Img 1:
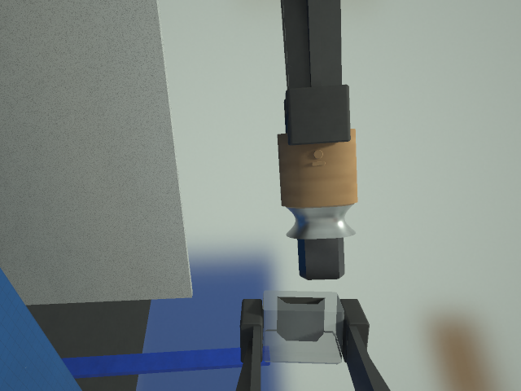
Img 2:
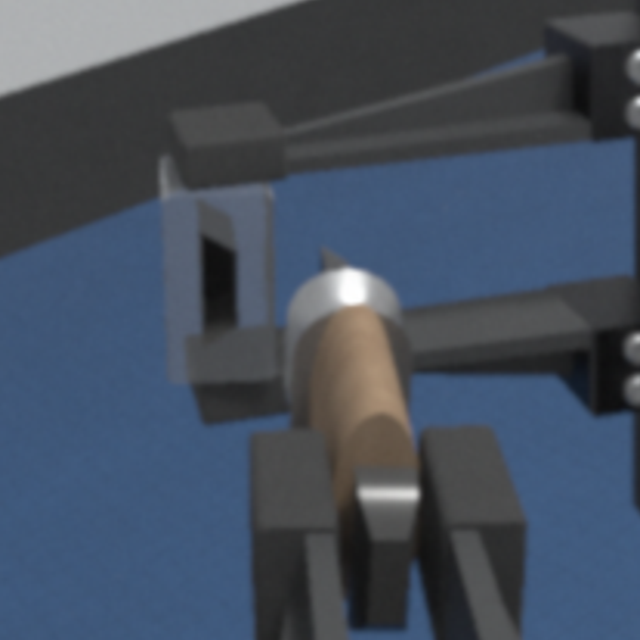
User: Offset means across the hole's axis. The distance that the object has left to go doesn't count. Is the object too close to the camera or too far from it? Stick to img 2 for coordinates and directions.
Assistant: Too close

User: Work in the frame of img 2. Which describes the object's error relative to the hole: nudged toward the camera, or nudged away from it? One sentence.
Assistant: It's nudged toward the camera.

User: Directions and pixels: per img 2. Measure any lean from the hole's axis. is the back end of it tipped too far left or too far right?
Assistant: left

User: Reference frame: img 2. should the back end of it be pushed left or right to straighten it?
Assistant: right

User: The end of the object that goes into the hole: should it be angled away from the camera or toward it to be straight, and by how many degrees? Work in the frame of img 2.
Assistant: Away from the camera, 4°

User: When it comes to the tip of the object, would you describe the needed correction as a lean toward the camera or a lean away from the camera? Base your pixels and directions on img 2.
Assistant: Away

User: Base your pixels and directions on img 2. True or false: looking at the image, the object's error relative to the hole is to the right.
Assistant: True

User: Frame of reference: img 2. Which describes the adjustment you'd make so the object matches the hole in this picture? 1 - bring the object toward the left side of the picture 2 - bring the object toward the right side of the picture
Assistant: 1

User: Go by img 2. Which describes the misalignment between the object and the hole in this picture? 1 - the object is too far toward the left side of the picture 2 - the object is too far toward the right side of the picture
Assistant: 2
